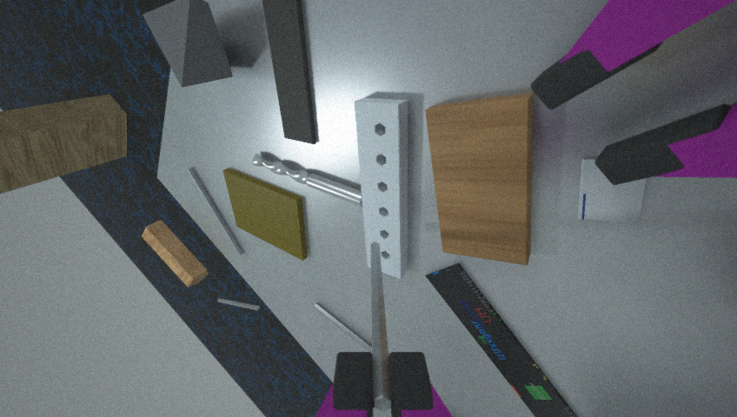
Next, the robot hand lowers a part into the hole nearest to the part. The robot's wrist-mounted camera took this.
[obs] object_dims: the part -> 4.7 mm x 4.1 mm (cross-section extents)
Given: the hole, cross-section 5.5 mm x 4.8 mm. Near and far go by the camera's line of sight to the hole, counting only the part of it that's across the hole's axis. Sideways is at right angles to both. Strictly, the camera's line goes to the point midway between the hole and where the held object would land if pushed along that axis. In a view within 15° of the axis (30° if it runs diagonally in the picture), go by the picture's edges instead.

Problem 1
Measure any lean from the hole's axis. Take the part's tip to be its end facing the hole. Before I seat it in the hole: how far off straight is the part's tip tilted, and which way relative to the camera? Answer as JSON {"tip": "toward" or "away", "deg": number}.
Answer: {"tip": "away", "deg": 30.4}
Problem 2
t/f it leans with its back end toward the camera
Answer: true
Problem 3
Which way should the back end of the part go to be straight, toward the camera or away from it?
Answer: Away from the camera, by 30.4°.
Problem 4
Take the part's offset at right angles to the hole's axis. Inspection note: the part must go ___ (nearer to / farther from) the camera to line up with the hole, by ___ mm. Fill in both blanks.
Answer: Farther from, 1.2 mm
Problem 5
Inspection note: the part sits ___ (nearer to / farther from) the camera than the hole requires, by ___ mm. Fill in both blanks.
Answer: Nearer to, 1.2 mm
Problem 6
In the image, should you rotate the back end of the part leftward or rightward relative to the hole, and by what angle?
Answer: Leftward, 17.4°
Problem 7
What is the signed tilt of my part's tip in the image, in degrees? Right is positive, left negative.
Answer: -17.4°
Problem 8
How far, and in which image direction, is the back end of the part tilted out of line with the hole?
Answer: 17.4° to the right
